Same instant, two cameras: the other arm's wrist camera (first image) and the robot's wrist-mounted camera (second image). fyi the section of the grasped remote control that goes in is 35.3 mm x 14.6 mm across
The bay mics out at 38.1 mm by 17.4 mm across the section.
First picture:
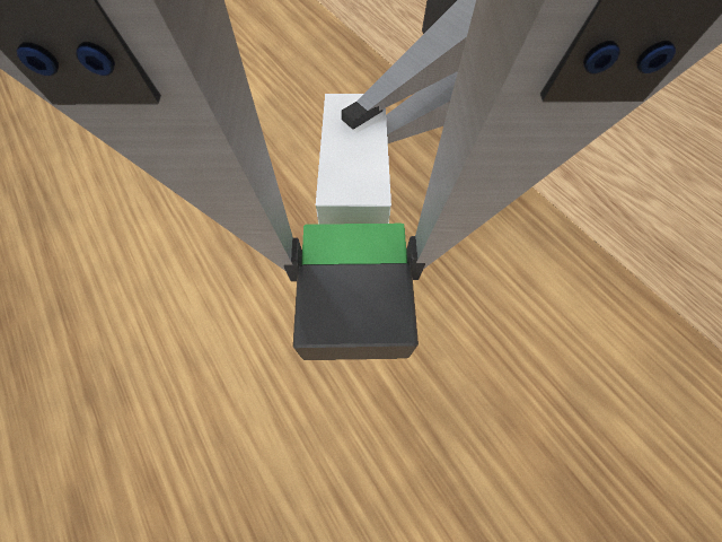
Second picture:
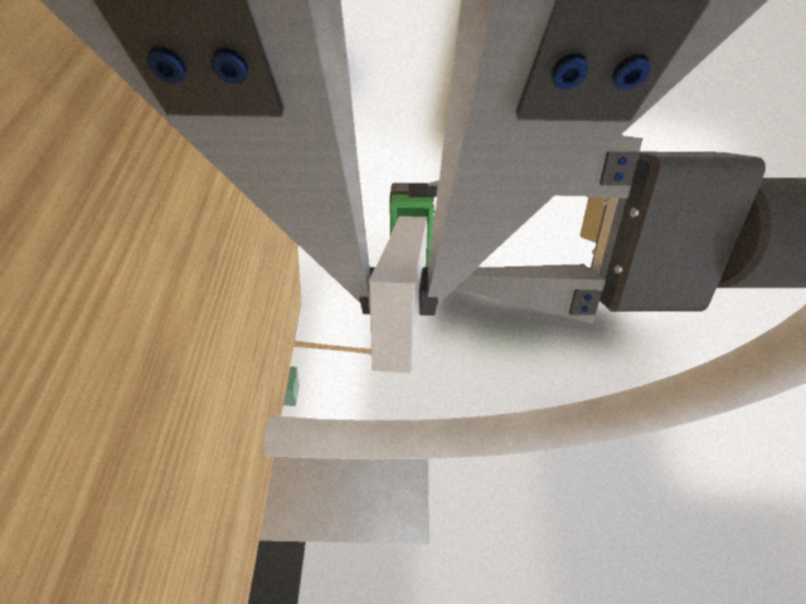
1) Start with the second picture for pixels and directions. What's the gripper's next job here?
Tilt the grasped remote control's back end 6 deg right, pivoting on its tip. Then guide it straight in.
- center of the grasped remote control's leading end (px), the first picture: (353, 215)
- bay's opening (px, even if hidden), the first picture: (354, 237)
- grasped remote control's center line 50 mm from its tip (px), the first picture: (354, 146)
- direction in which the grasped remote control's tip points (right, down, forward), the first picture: [0.00, 0.86, -0.51]
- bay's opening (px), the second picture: (411, 241)
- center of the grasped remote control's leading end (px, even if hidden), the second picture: (412, 249)
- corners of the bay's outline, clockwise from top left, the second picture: (396, 207), (428, 208), (425, 273), (396, 272)
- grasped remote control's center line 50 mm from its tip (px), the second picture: (402, 285)
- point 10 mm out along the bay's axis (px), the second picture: (412, 247)
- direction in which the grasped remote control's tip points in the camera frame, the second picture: [0.10, -0.43, 0.90]
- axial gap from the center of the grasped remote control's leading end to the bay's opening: 11.9 mm
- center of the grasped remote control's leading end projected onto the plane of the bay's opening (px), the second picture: (411, 242)
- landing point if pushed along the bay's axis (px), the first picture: (353, 237)
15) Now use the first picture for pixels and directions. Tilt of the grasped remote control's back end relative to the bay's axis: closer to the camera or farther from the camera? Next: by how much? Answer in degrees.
farther, 6 deg
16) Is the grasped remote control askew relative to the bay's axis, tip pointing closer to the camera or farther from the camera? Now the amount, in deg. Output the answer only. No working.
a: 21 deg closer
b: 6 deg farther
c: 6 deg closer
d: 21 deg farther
c
